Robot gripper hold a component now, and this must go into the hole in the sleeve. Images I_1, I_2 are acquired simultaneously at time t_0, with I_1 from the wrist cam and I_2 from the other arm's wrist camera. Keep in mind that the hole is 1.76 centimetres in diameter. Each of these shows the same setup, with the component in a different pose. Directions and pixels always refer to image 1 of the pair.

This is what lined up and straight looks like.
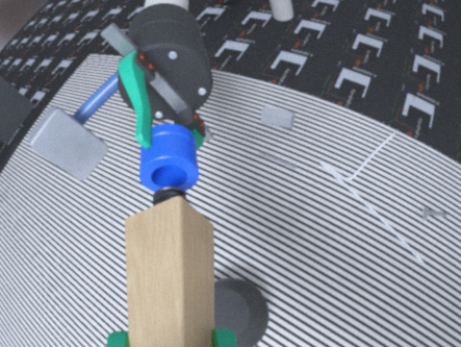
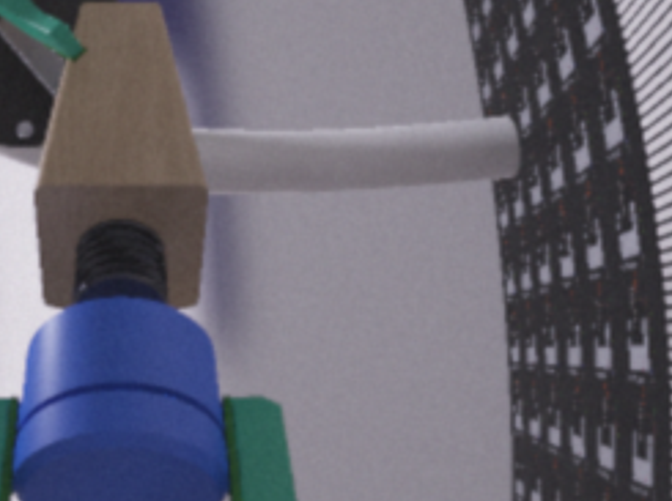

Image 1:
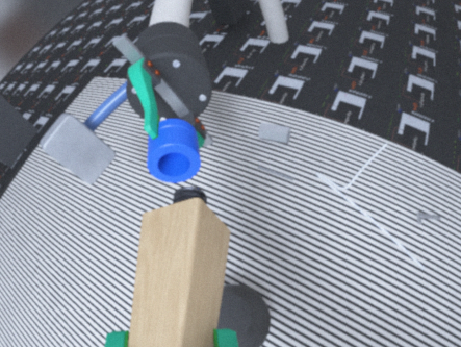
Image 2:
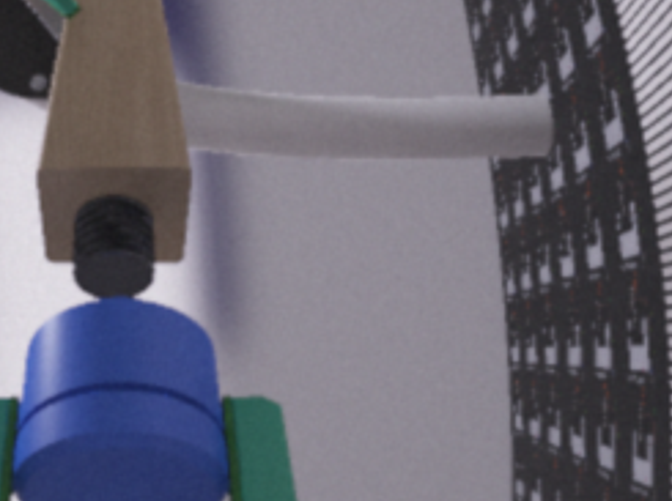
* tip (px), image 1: [190, 196]

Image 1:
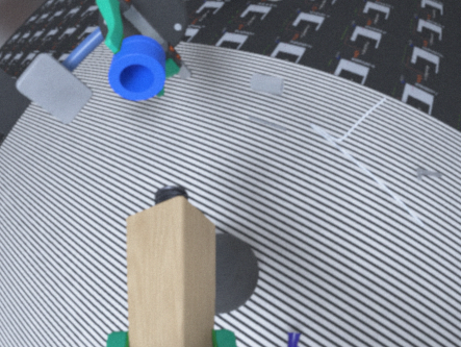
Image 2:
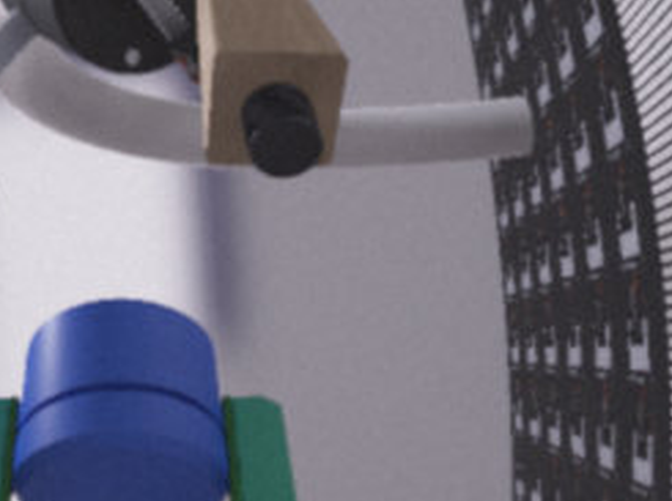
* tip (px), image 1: [171, 195]

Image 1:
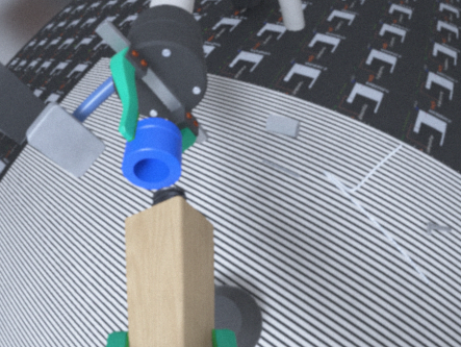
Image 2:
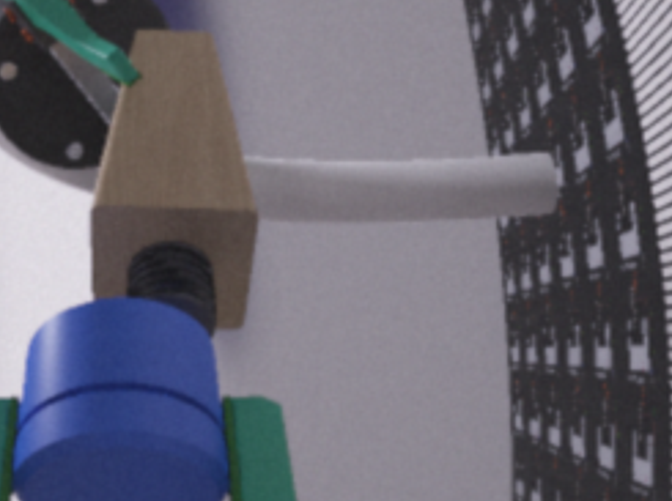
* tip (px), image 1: [169, 195]

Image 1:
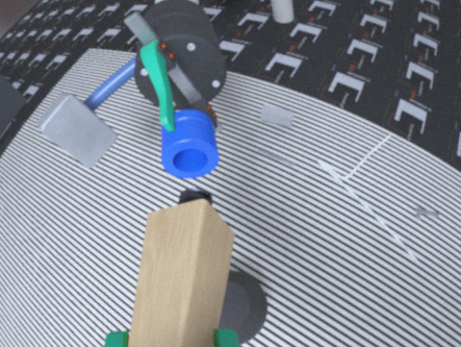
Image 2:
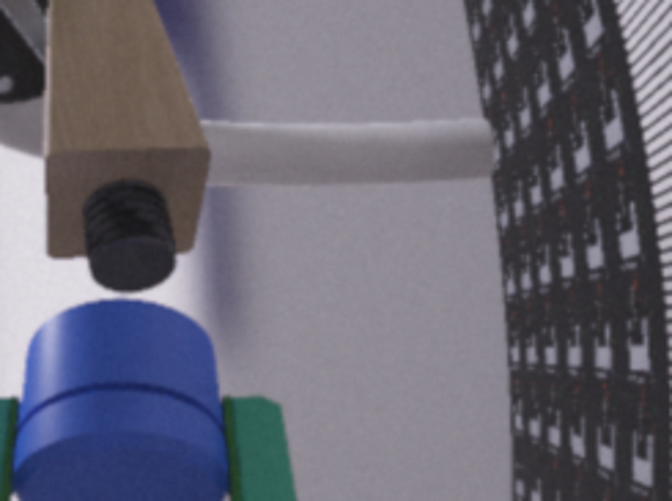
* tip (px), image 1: [196, 197]

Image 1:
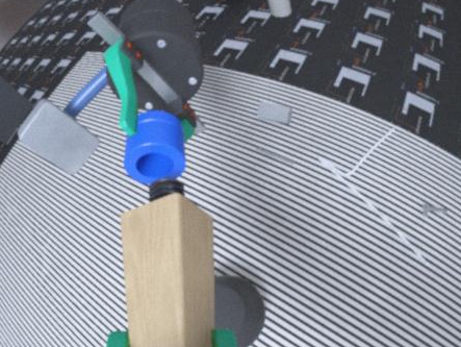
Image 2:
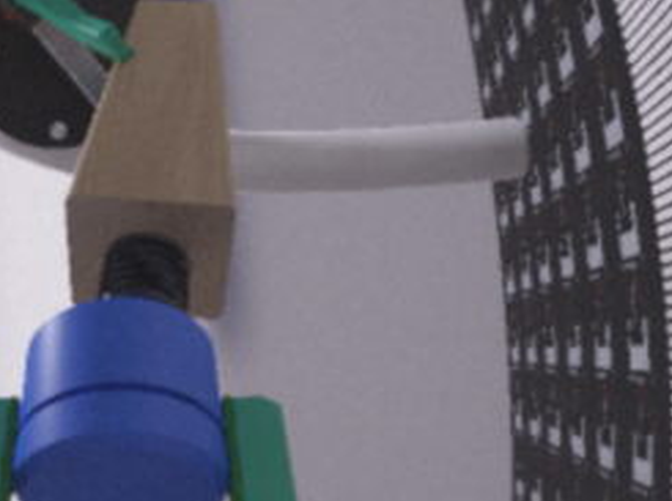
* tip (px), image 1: [166, 186]
